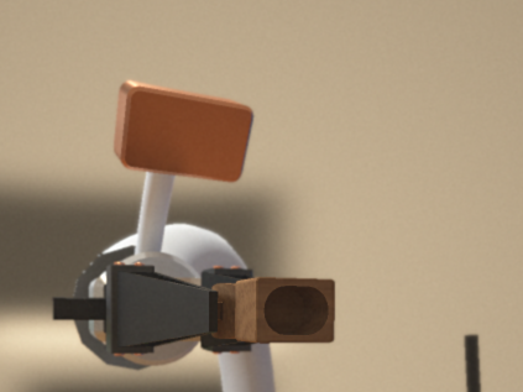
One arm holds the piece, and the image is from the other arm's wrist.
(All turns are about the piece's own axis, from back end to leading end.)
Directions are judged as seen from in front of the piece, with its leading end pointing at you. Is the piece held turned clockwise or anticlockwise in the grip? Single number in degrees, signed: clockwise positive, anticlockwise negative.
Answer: 0
